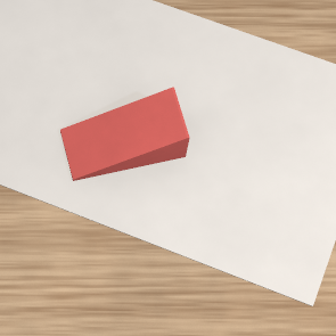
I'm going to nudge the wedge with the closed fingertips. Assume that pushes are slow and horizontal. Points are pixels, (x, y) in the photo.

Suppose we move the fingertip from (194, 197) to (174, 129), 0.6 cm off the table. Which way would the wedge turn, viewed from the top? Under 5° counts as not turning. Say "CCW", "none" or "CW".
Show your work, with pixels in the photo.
In the photo, it goes mostly up.
The center of mass is at (139, 133). Projected to the push's height, it's at (138, 137).
The push's line passes right of the center of mass.
Pushing up, right of the center of mass, turns it counterclockwise.
Answer: CCW
